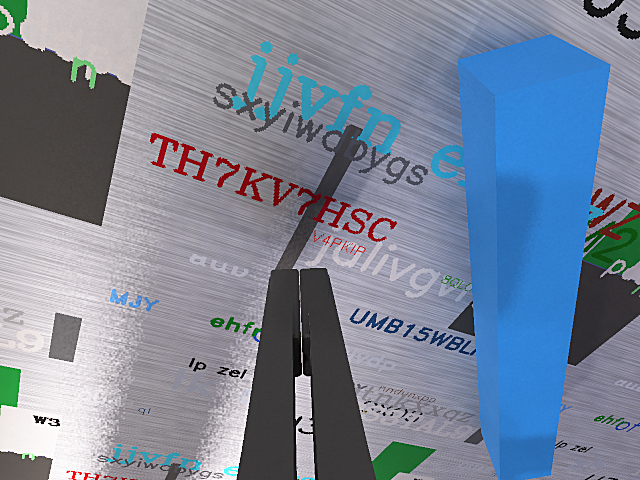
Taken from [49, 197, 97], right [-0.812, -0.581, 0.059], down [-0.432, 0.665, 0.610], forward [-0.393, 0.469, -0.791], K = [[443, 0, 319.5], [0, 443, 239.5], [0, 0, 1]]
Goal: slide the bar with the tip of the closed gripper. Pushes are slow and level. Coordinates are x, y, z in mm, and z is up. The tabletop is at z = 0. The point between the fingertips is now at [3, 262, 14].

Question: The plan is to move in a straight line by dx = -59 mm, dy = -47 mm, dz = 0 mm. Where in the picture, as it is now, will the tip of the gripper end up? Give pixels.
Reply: [590, 264]

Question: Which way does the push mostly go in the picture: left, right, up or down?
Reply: right

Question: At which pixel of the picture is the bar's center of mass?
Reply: [517, 327]

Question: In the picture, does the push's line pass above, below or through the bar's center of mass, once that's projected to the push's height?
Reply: Above it

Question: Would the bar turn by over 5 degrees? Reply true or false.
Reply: true

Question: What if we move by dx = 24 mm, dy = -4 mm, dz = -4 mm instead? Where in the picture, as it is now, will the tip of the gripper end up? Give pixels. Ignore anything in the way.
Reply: [225, 228]

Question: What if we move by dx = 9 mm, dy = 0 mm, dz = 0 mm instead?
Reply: [270, 274]

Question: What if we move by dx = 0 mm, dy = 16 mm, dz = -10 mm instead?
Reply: [268, 297]
